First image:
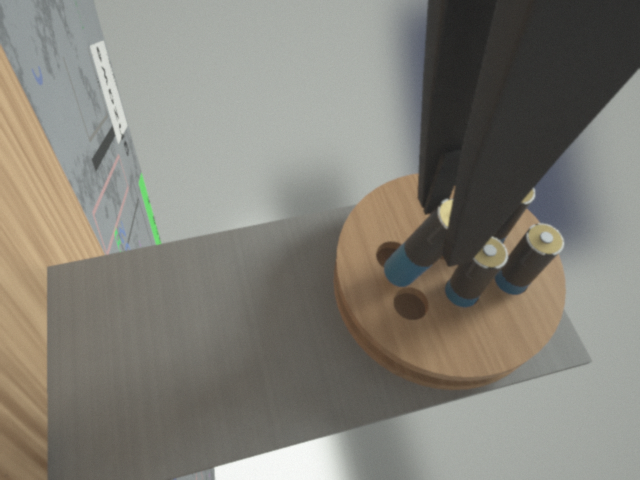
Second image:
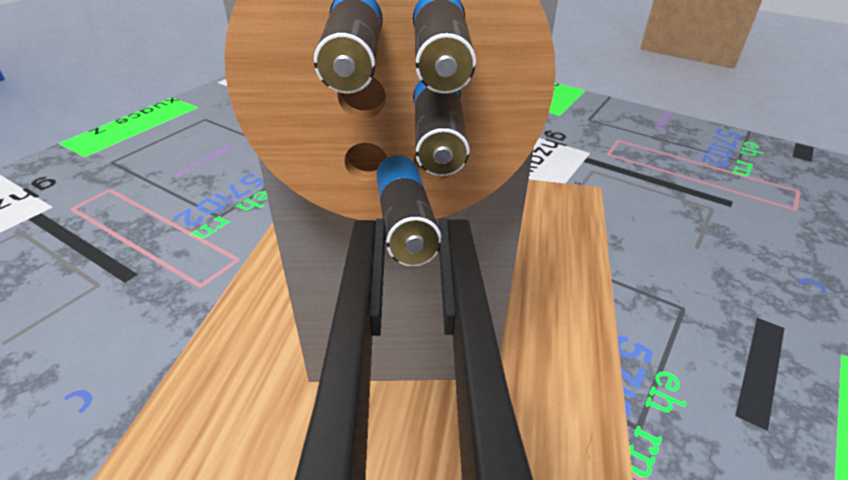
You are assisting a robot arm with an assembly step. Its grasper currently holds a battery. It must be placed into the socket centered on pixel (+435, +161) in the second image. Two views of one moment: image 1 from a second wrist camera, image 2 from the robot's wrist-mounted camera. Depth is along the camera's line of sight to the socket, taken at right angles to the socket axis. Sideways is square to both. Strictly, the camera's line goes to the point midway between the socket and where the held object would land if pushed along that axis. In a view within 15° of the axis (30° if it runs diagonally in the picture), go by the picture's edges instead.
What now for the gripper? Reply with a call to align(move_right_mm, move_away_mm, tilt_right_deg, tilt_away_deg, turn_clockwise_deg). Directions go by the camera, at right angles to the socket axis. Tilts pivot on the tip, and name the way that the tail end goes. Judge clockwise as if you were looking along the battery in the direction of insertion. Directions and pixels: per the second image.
align(13.2, -1.6, -6, 12, 0)
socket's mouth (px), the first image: [411, 303]
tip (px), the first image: [398, 271]
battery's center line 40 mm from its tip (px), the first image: [443, 229]
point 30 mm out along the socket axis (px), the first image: [426, 271]
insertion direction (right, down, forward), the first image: [-0.04, 0.50, 0.86]
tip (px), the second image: [397, 175]
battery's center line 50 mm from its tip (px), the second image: [414, 243]
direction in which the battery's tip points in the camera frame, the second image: [-0.14, -0.46, 0.87]
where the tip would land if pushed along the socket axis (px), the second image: [397, 166]
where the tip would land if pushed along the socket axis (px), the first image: [396, 277]
